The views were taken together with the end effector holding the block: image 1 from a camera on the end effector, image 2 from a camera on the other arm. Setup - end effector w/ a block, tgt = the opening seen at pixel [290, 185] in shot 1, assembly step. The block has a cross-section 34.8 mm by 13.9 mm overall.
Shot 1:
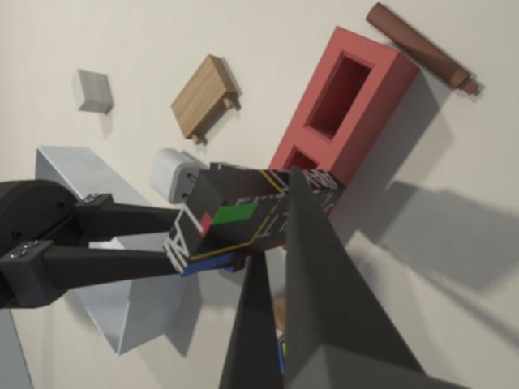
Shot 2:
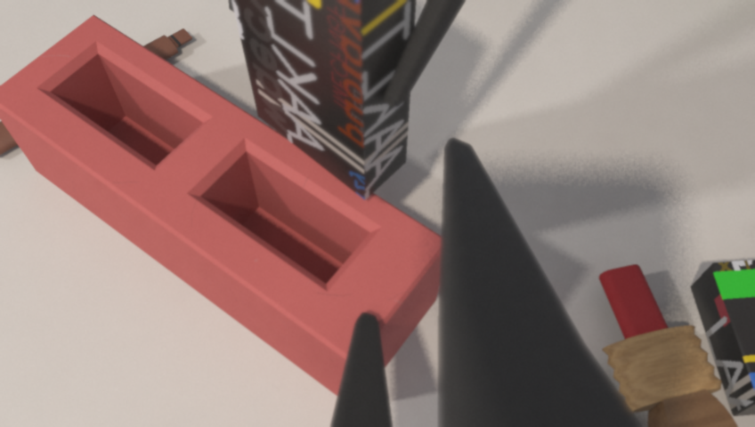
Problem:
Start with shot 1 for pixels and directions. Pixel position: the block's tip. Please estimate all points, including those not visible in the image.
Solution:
(317, 204)

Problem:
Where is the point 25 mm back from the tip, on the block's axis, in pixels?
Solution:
(289, 209)

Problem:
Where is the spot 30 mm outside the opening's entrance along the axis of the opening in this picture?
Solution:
(254, 189)

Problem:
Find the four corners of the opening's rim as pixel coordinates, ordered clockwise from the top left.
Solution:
(294, 149), (316, 164), (285, 220), (267, 203)

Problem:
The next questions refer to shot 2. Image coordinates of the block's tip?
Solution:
(330, 140)

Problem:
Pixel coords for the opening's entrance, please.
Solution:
(283, 210)

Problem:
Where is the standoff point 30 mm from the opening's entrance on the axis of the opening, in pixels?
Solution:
(269, 129)

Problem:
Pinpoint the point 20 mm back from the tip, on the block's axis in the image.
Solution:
(325, 83)

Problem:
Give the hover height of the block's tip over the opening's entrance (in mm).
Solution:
2.6 mm

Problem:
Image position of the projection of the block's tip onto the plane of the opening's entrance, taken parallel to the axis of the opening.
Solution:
(331, 146)

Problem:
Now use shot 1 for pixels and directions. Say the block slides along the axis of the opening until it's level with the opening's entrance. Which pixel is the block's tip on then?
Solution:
(319, 203)

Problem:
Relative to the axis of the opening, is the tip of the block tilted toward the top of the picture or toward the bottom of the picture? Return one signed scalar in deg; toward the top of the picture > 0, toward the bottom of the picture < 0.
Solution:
-1

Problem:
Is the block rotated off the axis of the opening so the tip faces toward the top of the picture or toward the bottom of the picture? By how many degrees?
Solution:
down, 1°

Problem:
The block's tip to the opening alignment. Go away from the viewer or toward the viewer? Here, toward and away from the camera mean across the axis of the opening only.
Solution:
away

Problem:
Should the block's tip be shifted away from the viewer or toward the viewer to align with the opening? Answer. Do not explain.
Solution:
away

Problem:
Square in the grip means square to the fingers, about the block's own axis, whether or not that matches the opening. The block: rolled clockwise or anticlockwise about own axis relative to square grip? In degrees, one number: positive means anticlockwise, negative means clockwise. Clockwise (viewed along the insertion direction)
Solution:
-6

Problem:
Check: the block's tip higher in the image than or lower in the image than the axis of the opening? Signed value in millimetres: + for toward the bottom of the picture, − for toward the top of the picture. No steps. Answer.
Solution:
12.1

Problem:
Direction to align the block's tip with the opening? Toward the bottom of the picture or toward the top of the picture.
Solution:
up

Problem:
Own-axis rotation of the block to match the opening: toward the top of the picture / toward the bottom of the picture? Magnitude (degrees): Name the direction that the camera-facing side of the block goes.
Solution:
up, 6°

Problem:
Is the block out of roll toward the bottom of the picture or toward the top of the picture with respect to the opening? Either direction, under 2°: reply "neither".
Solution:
down

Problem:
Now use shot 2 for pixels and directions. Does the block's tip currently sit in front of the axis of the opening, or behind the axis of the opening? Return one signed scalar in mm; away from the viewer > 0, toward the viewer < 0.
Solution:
16.1

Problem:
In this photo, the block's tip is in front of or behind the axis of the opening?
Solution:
behind

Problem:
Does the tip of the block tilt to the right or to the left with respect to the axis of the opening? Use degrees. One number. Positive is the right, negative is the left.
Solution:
1
